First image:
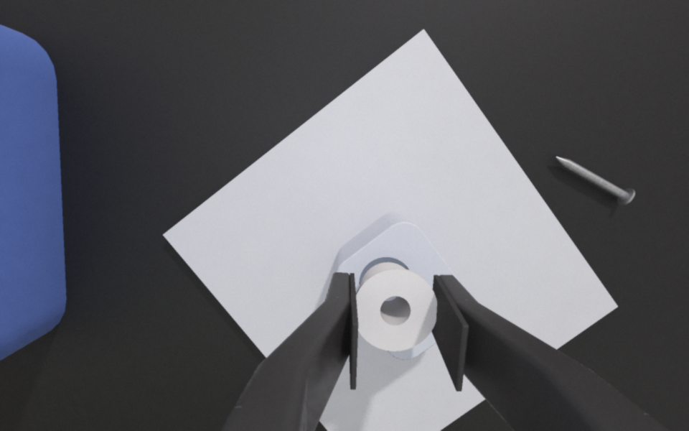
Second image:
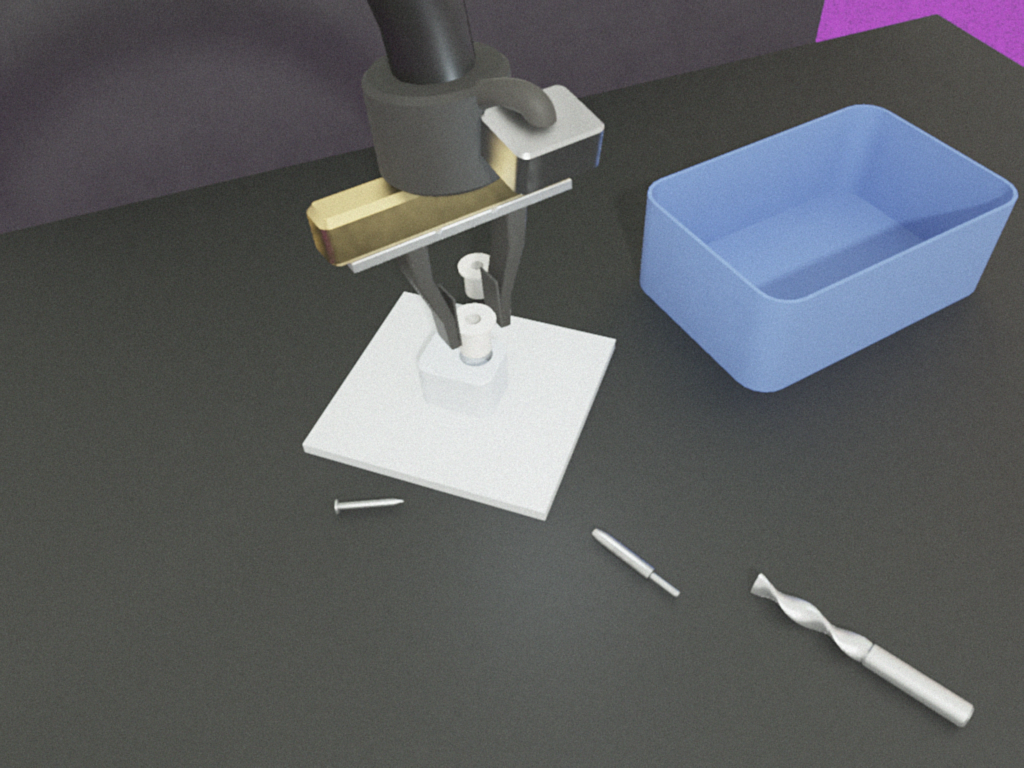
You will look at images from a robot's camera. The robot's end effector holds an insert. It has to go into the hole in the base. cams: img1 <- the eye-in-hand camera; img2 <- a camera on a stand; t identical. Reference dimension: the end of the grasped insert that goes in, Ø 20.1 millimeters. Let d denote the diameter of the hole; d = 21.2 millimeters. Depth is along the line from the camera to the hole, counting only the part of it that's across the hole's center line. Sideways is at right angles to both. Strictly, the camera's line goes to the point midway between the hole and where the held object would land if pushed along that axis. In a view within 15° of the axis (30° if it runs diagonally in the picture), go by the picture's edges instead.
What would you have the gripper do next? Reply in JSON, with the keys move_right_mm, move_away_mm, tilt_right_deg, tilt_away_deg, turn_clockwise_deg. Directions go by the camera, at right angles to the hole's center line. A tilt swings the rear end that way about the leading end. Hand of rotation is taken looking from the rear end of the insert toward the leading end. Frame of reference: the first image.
{"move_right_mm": 0.2, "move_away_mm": 0.2, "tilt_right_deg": 0, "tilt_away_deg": 0, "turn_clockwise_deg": 0}
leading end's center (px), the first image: (387, 288)
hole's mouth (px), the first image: (385, 283)
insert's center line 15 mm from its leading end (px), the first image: (392, 302)
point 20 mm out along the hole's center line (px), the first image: (392, 300)
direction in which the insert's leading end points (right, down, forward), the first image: [-0.01, -0.13, 0.99]
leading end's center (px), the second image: (475, 346)
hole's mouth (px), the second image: (476, 354)
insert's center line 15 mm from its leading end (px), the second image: (474, 329)
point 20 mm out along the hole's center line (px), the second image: (473, 331)
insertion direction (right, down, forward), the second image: [0.03, 0.67, 0.74]
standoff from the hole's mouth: 0.0068 m
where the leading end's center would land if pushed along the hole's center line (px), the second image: (476, 354)
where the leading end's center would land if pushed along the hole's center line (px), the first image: (385, 283)
